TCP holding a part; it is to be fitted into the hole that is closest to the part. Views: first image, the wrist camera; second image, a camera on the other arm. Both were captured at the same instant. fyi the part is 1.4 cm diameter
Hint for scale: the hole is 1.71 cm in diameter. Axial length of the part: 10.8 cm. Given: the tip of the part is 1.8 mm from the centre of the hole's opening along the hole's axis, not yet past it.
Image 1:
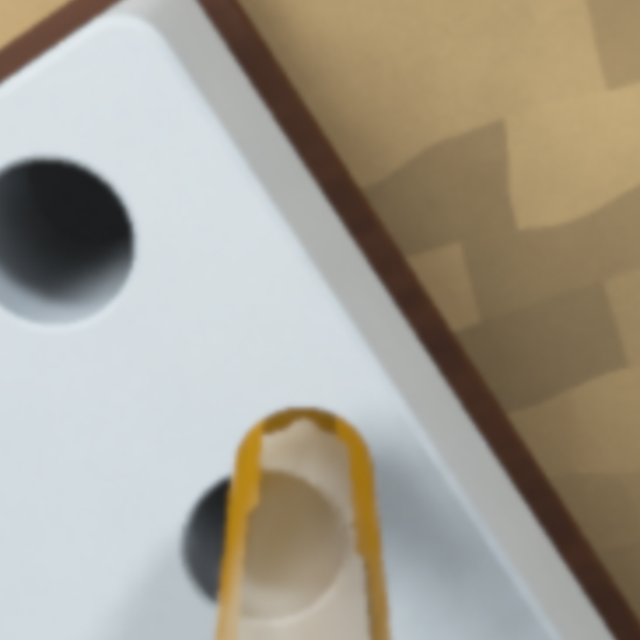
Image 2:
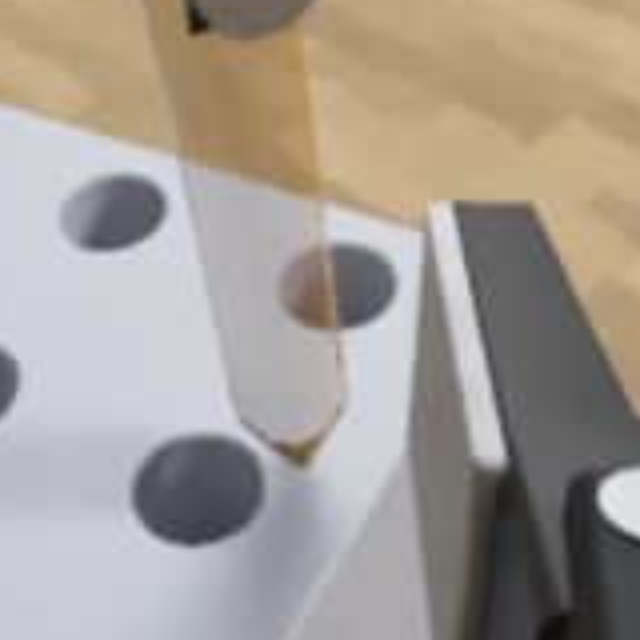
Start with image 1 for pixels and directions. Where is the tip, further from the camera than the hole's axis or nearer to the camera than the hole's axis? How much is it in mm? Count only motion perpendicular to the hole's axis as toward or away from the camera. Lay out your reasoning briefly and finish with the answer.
Image 1: tip at (303, 435), hole at (265, 547)
Image 2: tip at (301, 457), hole at (197, 487)
Let g be the gap along the axis, d the offset away from image 1's camera, and s the offset to the right in image 1
s ≈ 3.7 mm
In image 1 it looks -12.0 mm out along the axis: 0.33 g + 0.95 d - 0.03 s = -12.0
In image 2 it looks 0.8 mm out along the axis: 0.6 g - 0.2 d - 0.78 s = 0.8
Solving: g = 1.8 mm, d = -13.1 mm
Answer: 13.1 mm nearer
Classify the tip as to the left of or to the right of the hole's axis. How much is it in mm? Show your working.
Tip at (303, 435), hole at (265, 547)
Gap along the axis ≈ 1.8 mm
Pushed straight in, it lands at (303, 430)
Its miss has a component of 35.1 px to the right
Scale that way ≈ 9.43 px/mm
Offset = 35.1 / 9.43 = 3.7 mm
Answer: 3.7 mm right
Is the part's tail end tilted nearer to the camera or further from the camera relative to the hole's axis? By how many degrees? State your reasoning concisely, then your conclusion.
Tip at (303, 435)
30 mm back along its center line: (303, 536)
If it were straight, that would be at (303, 525)
The difference has a component of 10.6 px further from the camera
At about 10.51 px/mm, that's 10.6 / 10.51 = 1.0 mm
Its tail end leans asin(1.0 / 30) = 2° that way, so its tip points nearer to the camera
Answer: 2 degrees further
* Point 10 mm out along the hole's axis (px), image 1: (263, 579)
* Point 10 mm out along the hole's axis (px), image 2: (187, 439)
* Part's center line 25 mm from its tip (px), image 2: (278, 328)
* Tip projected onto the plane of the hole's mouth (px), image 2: (302, 466)
